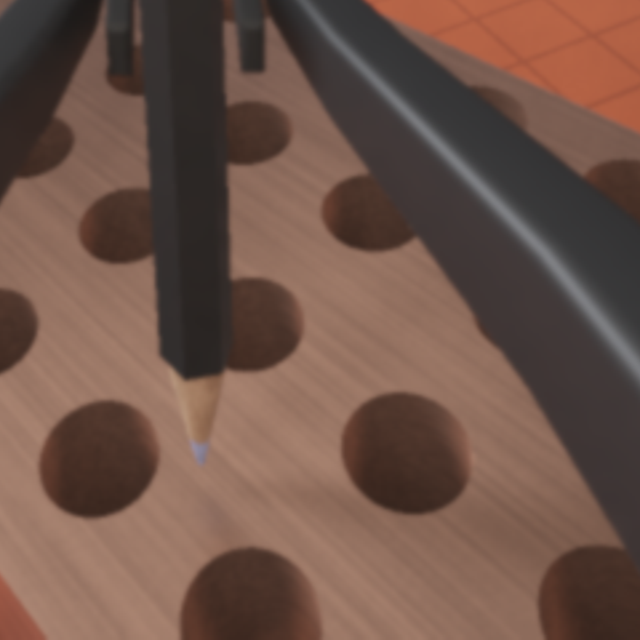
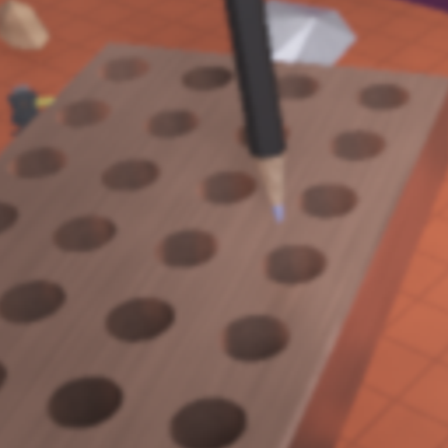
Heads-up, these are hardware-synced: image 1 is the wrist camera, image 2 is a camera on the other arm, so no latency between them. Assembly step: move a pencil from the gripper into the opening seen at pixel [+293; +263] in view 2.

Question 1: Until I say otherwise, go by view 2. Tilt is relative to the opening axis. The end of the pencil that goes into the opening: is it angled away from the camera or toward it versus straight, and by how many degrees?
Toward the camera, 5.9°
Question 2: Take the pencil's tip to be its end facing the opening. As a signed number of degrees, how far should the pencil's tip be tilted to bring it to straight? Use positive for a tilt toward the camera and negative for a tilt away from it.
-5.9°
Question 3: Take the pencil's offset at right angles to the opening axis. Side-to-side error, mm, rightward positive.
-2.1 mm
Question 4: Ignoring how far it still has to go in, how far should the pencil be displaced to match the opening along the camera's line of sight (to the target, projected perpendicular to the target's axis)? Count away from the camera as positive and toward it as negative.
-12.3 mm
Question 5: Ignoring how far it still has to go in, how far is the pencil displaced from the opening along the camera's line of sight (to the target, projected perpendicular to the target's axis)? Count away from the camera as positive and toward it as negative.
+12.3 mm
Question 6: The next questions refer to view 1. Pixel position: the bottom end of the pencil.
(201, 461)
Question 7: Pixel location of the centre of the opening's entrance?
(99, 456)
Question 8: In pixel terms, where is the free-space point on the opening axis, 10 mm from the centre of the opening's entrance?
(83, 391)
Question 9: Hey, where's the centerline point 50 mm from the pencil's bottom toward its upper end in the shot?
(184, 81)
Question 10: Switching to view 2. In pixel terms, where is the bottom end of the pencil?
(279, 220)
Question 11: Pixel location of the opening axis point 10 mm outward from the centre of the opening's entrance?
(290, 224)
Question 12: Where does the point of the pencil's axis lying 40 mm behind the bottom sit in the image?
(250, 40)
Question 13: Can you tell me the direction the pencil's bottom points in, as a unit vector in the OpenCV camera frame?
[0.10, 0.81, 0.58]
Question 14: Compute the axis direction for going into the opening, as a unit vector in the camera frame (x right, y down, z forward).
[0.04, 0.75, 0.66]
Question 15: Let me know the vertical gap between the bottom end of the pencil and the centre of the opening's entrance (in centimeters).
0.28 cm
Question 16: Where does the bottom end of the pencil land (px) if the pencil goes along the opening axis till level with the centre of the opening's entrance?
(280, 230)
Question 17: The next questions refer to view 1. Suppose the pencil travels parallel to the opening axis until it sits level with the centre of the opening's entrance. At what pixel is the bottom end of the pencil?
(204, 479)
